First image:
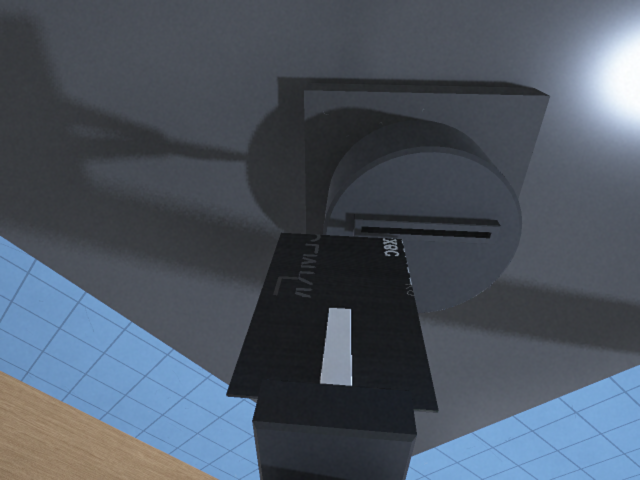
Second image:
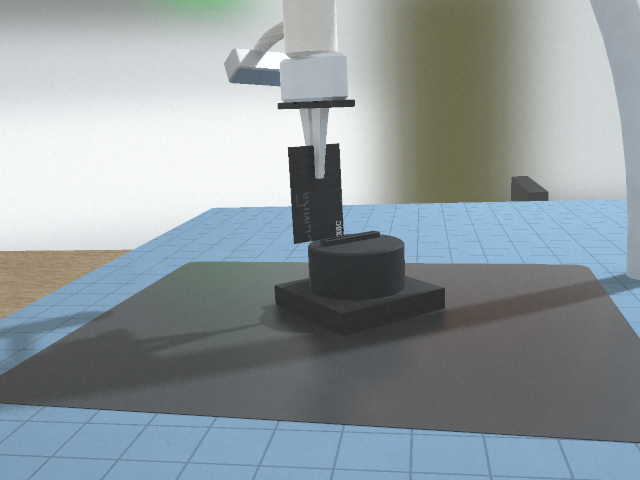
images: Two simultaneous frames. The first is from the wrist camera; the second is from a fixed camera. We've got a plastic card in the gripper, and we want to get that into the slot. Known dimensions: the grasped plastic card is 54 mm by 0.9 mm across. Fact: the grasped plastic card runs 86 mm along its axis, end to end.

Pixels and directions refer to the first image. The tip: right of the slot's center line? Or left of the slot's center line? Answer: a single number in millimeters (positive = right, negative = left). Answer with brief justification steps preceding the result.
Tip at (341, 236), slot at (425, 232)
Gap along the axis ≈ 2.0 mm
Pushed straight in, it lands at (341, 234)
Its miss has a component of 83.9 px left
Scale that way ≈ 2.27 px/mm
Offset = 83.9 / 2.27 = 37.0 mm
Answer: -37.0
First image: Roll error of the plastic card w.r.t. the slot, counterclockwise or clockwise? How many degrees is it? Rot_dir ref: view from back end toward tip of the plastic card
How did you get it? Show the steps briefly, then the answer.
Across its tip, its midline runs from (284, 233) to (398, 239)
Matched to the slot, that would run from (284, 233) to (398, 239)
So it's rolled about 0°
Answer: 0°
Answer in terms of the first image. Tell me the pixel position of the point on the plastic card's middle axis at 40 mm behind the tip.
(337, 291)
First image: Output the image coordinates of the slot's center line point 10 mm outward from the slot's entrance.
(428, 244)
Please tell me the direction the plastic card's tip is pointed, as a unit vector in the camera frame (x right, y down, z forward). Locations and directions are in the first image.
[0.08, -0.51, 0.86]
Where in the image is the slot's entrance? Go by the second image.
(350, 235)
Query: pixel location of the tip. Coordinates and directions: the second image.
(319, 239)
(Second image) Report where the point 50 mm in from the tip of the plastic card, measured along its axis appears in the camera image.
(316, 185)
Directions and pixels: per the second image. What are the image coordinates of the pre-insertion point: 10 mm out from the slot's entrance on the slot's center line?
(350, 225)
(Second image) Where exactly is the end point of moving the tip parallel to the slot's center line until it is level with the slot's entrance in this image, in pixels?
(319, 241)
